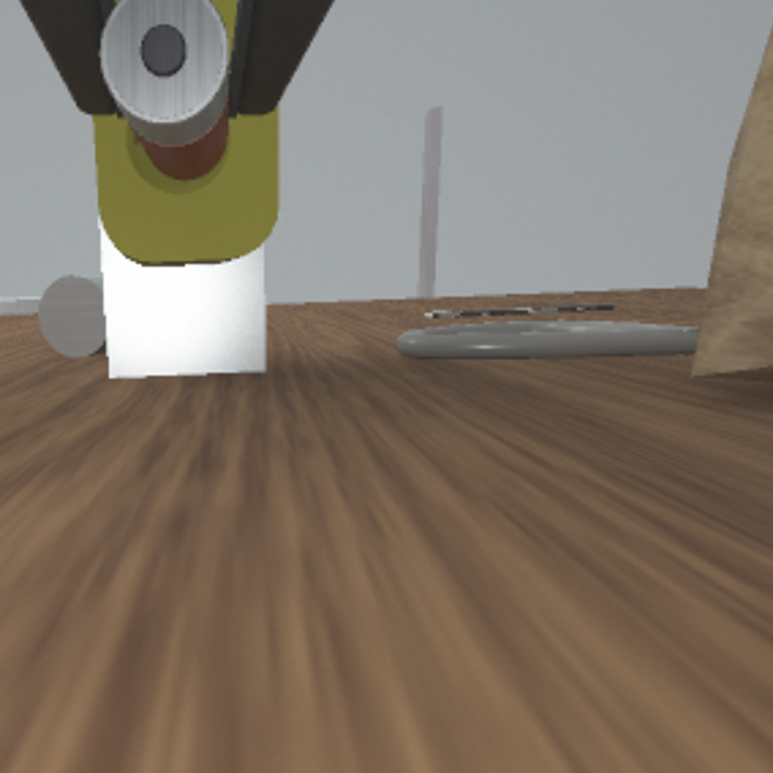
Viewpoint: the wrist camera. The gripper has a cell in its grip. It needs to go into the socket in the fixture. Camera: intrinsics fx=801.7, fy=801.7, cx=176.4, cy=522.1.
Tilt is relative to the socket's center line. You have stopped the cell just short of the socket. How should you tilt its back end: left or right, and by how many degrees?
Right, 5°

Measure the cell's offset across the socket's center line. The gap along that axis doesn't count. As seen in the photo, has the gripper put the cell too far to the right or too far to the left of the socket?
It has put it too far to the right.

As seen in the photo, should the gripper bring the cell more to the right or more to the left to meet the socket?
It should bring it more to the left.
